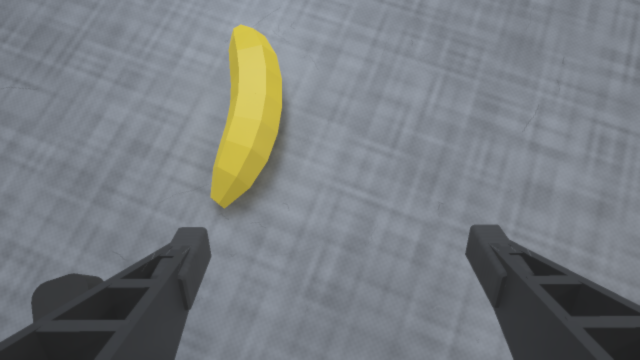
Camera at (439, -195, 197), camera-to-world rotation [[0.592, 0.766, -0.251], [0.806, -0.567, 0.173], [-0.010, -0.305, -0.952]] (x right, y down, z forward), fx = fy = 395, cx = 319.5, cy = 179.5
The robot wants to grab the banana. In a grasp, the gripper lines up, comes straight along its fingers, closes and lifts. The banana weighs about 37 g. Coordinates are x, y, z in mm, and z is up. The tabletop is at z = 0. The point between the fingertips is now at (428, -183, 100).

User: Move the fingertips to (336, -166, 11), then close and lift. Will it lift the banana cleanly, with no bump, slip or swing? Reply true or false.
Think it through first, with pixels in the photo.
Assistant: Open fingertips: (191, 108) and (311, 107)
Their height above the table: 11 mm
Way in: clear.
The fingers overlap it by 21 mm from their tips.
Width at the pads: 27 mm
Once gripped, the pads press on it about 10° from head-on.
Weight: about 37 g
Center of mass: (249, 105)
The pads can hold that.
Answer: true

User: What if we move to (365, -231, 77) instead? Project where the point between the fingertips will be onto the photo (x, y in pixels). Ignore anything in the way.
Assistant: (93, 181)

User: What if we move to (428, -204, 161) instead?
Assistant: (170, 272)
